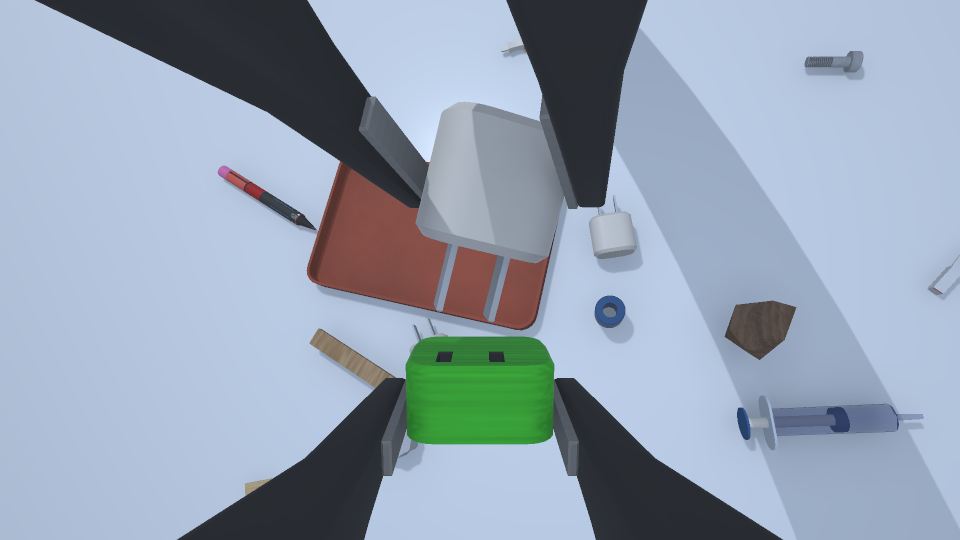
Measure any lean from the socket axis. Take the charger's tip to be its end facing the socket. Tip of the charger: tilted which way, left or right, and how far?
14° to the left

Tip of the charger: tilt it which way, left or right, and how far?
14° to the right

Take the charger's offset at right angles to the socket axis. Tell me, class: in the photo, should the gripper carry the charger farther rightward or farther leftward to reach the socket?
It should carry it farther rightward.
